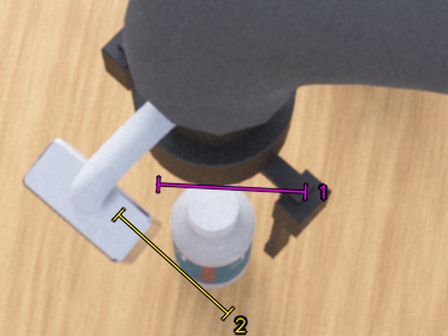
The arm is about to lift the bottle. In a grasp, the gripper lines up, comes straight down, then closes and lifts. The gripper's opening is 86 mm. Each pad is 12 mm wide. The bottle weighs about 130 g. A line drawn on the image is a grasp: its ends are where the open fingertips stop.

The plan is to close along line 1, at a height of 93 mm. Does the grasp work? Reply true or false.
false
